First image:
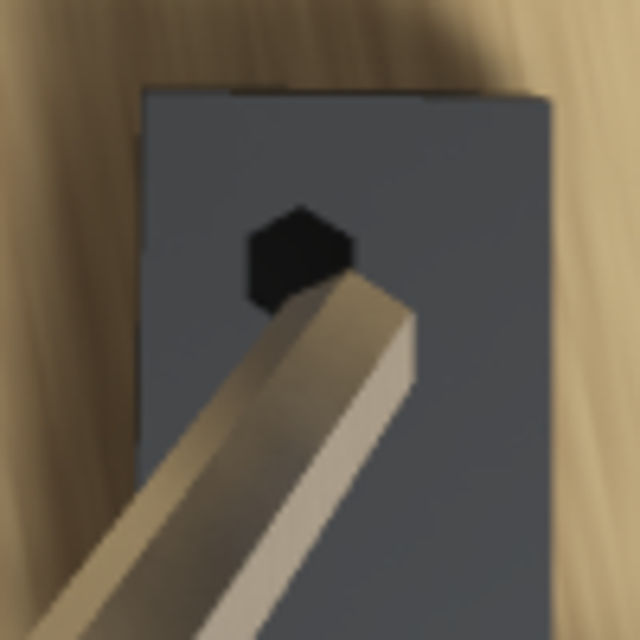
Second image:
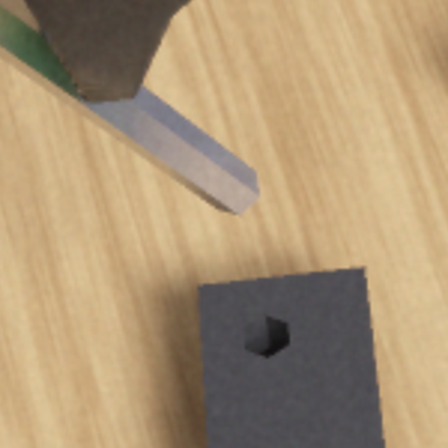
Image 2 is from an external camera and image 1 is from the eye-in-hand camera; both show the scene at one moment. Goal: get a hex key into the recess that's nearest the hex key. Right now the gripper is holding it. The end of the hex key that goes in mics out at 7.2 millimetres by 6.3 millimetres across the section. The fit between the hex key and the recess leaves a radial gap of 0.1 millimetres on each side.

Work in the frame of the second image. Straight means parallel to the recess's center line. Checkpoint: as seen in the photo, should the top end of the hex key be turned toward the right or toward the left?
right
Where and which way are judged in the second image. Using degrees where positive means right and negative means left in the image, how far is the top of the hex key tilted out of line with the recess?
-20°
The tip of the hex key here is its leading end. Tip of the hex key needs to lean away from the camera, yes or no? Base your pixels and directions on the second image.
No
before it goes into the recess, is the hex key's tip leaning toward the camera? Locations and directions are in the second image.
no
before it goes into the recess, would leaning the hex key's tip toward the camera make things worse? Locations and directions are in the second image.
no
